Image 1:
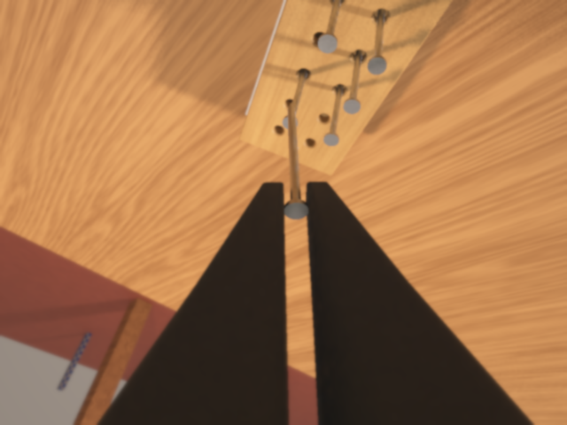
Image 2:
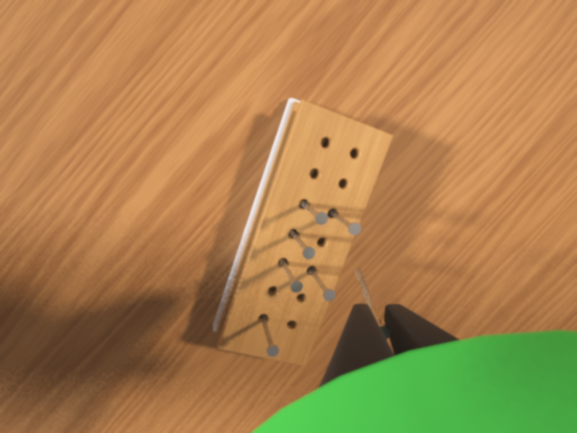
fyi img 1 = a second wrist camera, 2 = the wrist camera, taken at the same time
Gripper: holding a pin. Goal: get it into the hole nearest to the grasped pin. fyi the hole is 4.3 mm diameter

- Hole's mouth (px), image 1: (319,39)
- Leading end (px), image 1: (291,103)
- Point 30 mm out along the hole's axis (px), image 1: (304,98)
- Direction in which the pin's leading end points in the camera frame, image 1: [-0.01, -0.72, 0.69]
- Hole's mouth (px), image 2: (322,242)
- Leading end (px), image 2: (356,267)
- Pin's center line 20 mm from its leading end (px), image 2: (367,296)
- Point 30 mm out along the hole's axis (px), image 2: (346,267)
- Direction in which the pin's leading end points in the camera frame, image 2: [0.00, -0.33, 0.94]
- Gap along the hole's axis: 32.0 mm
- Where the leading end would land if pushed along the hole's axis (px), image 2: (329,241)
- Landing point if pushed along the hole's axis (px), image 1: (309,40)
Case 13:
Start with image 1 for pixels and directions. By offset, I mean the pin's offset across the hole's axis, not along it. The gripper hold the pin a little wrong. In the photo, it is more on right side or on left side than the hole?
Left side
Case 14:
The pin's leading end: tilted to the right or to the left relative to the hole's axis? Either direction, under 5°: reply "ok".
Left
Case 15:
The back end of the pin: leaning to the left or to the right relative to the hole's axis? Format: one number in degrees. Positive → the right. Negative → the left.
10.0
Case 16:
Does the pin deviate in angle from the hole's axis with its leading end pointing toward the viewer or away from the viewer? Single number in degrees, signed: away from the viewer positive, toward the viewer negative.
8.1
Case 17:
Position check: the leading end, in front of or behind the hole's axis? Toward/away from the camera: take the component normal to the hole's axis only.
Behind
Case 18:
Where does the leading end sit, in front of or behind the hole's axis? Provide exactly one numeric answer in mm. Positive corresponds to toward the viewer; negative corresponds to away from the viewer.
-1.1
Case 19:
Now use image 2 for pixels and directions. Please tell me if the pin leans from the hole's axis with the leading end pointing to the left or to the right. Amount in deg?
11.4° right
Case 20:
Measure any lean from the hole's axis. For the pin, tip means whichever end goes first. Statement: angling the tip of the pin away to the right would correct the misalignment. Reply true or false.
false
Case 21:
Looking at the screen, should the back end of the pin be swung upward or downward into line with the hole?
upward
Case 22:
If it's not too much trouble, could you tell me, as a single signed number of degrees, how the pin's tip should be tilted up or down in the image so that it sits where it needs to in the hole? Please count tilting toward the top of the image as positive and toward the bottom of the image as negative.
-5.8°
